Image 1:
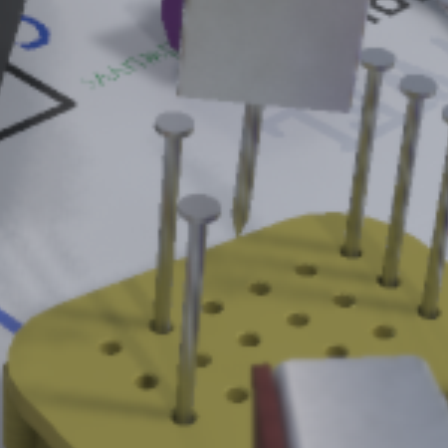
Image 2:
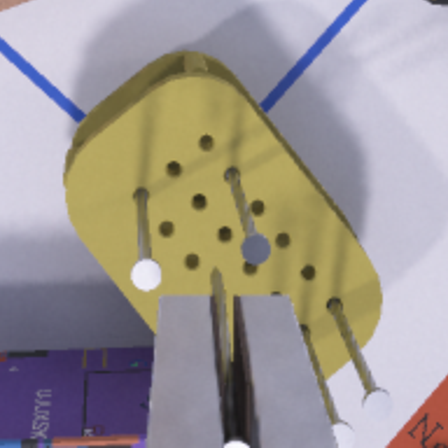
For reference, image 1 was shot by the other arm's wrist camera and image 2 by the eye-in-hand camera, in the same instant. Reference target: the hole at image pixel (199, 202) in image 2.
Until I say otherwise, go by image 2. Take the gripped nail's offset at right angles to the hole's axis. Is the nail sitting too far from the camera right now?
Yes
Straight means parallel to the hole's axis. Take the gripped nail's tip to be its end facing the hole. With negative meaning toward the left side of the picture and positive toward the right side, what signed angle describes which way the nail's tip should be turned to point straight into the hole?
-3°
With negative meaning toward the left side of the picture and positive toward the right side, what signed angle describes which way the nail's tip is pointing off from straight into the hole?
+3°
